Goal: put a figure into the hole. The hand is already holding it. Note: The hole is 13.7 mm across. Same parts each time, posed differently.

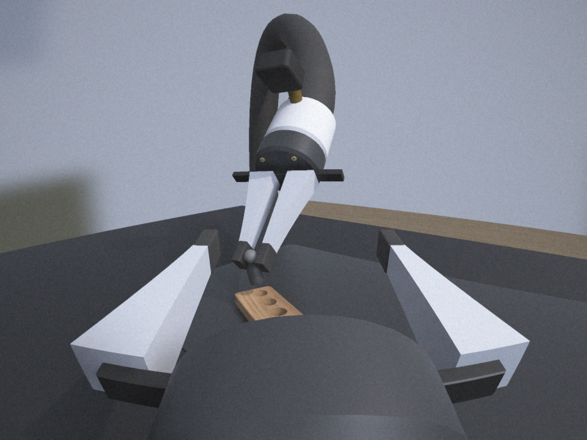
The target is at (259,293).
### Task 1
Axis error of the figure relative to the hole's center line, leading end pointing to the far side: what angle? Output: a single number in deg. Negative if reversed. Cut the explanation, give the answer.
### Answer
-6
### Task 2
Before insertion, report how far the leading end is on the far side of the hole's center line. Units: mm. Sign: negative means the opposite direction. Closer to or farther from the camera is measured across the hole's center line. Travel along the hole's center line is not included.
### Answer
-2.1
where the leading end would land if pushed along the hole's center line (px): (258,294)

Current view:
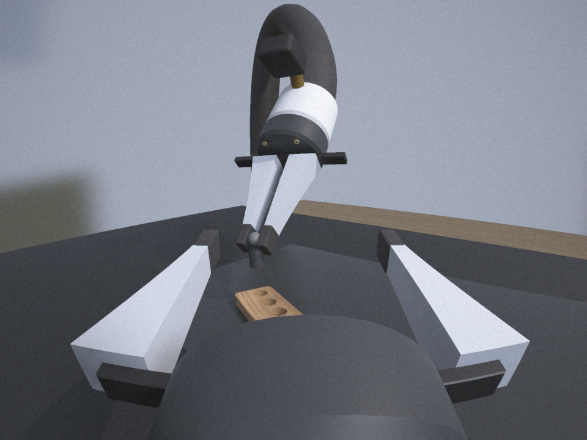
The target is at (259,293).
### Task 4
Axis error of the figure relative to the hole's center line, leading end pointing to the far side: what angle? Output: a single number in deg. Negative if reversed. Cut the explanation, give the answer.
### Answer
0
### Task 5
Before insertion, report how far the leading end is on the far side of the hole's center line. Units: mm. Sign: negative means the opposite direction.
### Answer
0.0
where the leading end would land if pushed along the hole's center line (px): (259,293)

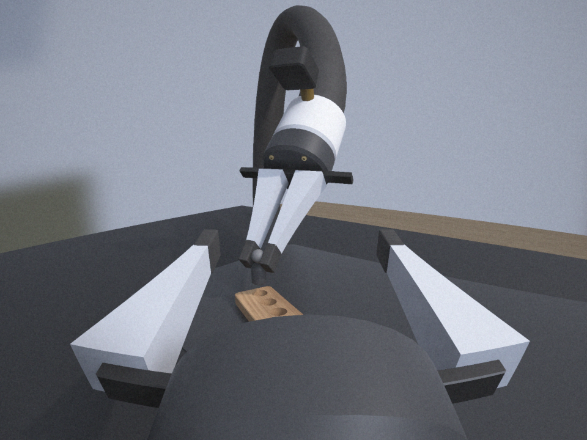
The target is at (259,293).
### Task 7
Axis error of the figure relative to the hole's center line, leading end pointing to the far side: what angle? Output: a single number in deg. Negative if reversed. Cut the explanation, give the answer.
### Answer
2
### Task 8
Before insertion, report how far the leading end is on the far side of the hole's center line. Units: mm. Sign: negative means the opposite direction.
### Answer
0.1
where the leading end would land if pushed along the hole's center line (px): (259,293)

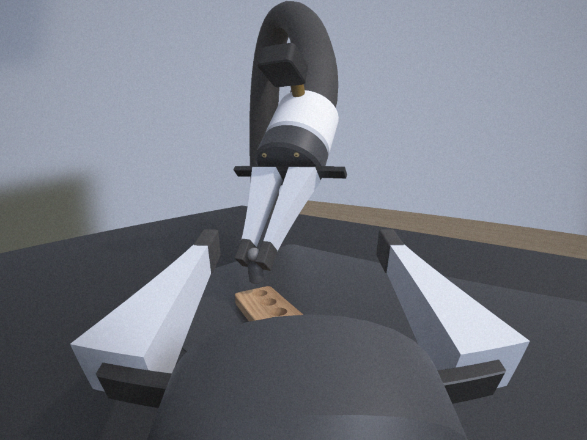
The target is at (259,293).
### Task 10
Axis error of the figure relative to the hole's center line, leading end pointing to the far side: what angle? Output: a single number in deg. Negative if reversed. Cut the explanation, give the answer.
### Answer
0
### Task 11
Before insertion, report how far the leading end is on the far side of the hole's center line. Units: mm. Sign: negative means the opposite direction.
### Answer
1.0
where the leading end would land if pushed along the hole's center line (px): (257,292)

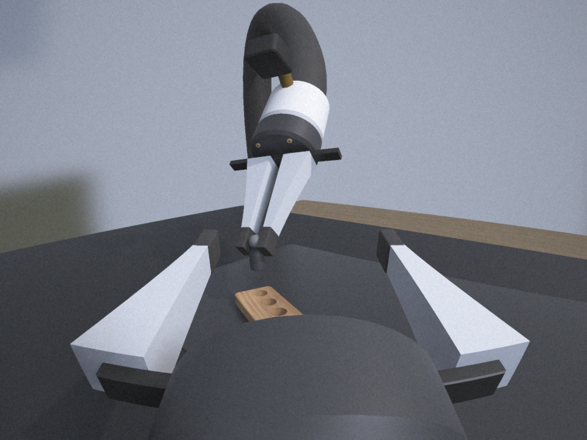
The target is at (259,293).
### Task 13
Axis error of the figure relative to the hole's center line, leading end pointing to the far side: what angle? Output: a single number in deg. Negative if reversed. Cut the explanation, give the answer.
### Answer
0
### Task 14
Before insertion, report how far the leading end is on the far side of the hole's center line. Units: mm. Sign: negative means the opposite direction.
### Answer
0.1
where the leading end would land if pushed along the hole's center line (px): (260,293)

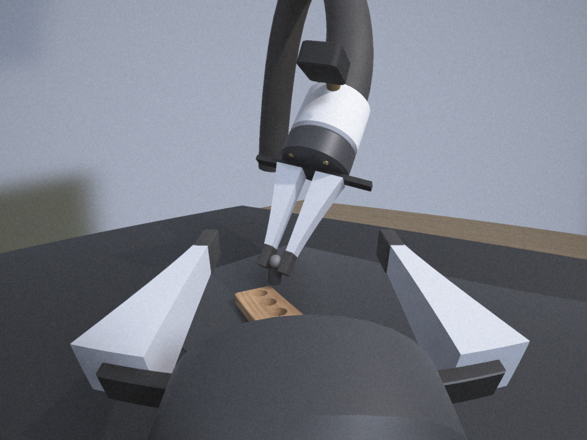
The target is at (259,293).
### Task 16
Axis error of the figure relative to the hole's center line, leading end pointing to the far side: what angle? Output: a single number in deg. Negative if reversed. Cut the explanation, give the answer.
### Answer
19
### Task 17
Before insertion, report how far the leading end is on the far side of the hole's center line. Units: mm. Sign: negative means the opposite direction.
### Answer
19.5
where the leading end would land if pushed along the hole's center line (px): (274,283)

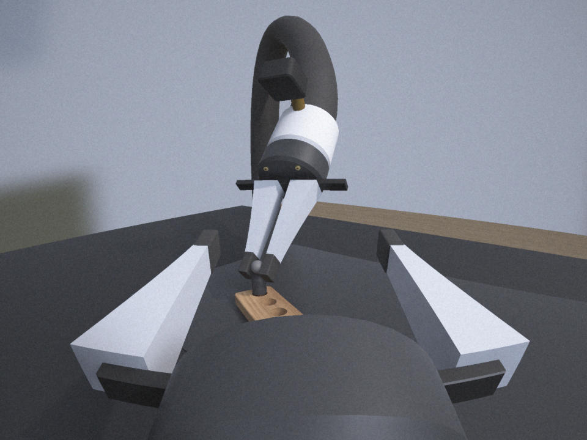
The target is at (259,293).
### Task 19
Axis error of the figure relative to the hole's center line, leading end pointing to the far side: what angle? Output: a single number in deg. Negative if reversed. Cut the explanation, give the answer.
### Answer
0
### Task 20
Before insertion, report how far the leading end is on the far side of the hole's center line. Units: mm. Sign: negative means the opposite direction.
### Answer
0.0
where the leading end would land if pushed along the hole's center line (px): (259,293)
